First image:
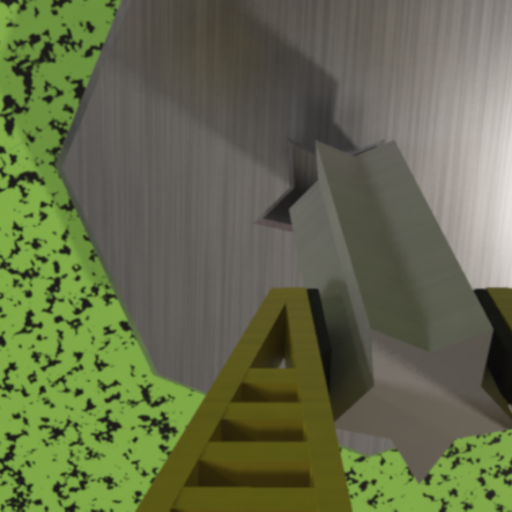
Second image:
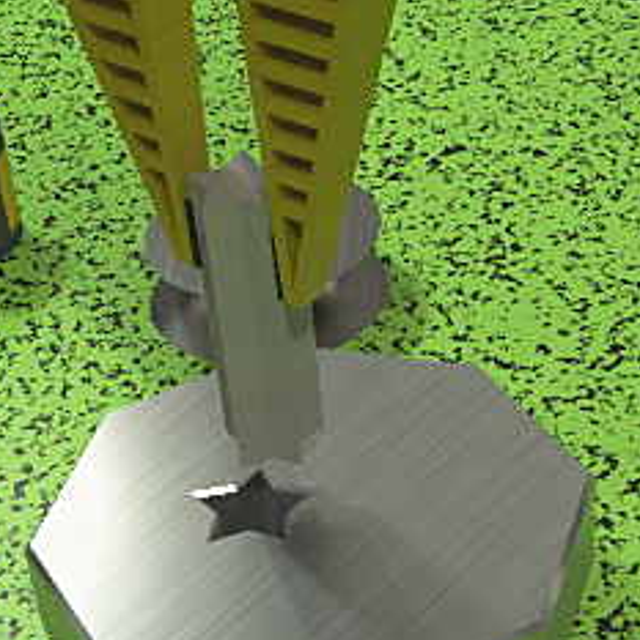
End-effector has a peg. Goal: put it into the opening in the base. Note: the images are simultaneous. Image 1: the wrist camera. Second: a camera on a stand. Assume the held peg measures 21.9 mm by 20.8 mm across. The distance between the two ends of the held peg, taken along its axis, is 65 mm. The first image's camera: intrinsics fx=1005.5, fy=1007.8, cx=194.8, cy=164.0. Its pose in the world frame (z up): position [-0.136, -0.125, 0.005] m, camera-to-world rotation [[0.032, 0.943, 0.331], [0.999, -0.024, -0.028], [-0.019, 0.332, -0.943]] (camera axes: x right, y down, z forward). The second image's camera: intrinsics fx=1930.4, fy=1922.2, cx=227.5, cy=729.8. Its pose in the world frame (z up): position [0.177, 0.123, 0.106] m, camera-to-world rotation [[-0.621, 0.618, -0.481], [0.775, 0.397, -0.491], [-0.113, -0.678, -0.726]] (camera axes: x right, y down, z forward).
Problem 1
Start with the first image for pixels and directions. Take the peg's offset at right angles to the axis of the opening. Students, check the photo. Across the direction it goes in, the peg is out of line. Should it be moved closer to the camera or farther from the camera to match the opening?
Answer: Farther

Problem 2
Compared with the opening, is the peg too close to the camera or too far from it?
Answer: Too close

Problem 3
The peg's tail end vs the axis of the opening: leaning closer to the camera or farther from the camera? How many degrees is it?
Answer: farther, 1°

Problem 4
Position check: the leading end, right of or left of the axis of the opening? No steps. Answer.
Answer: right

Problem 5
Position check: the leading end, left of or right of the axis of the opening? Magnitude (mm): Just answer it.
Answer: right, 4.2 mm

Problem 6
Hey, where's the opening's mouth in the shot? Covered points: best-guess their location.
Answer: [331, 201]

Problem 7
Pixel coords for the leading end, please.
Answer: [352, 190]

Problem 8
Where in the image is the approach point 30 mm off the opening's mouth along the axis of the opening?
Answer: [351, 269]

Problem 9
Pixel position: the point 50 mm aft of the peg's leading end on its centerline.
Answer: [403, 335]

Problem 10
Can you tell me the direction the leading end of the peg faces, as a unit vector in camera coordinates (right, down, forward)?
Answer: [0.02, -0.34, 0.94]

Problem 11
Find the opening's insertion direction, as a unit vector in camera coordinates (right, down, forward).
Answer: [0.02, -0.33, 0.94]

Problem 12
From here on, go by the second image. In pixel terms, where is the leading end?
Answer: [274, 439]

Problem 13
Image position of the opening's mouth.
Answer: [252, 504]

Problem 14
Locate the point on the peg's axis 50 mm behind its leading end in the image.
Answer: [248, 245]

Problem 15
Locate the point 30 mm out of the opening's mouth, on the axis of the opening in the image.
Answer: [238, 397]

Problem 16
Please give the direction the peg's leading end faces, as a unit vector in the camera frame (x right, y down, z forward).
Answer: [0.12, 0.67, 0.73]

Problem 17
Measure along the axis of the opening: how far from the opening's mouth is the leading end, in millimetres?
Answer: 14.1 mm

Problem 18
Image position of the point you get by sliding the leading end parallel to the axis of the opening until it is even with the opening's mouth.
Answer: [280, 488]

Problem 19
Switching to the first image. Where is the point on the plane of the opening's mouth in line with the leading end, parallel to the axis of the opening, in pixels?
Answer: [342, 163]
